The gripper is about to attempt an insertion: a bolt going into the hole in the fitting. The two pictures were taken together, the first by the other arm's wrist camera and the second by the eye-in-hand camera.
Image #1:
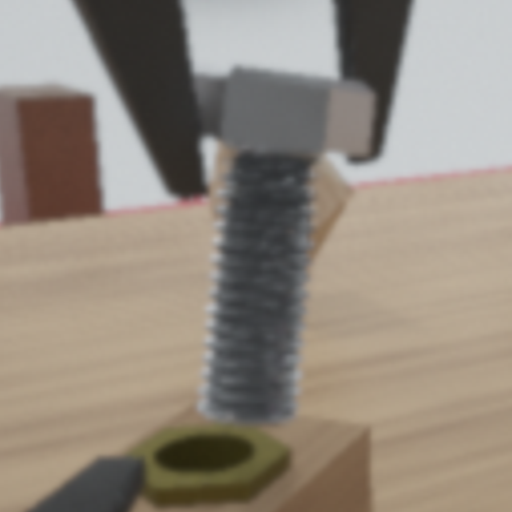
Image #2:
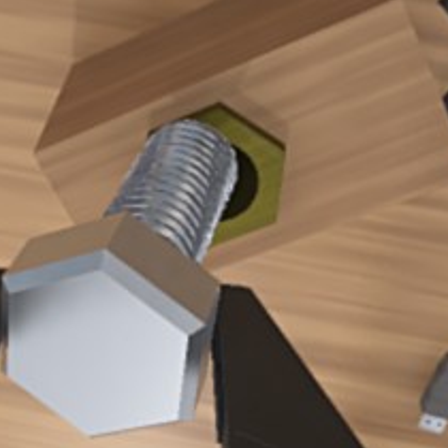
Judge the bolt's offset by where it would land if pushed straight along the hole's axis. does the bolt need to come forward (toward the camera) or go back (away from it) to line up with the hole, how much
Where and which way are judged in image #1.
back, 6.1 mm
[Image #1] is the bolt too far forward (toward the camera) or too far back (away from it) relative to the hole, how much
too far forward, 6.1 mm
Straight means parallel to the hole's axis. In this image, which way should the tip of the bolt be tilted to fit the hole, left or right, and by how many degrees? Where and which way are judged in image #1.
Right, 8.0 degrees
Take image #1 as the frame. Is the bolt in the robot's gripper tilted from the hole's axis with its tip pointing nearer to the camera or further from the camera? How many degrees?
5.8 deg nearer
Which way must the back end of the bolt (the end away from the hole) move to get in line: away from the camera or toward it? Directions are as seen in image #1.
Toward it
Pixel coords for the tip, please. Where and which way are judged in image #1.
(247, 414)
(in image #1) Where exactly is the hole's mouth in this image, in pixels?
(204, 452)
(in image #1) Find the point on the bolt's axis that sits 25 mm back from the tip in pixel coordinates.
(259, 289)
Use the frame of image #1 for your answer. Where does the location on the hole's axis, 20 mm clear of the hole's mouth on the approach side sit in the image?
(198, 359)
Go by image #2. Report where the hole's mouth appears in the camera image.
(212, 182)
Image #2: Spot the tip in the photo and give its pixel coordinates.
(191, 161)
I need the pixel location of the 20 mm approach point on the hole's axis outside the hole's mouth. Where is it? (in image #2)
(209, 227)
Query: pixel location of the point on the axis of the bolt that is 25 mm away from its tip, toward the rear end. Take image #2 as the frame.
(161, 220)
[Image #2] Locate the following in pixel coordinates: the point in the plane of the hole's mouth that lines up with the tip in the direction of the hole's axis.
(193, 140)
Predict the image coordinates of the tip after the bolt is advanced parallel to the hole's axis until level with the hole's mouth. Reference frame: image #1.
(250, 461)
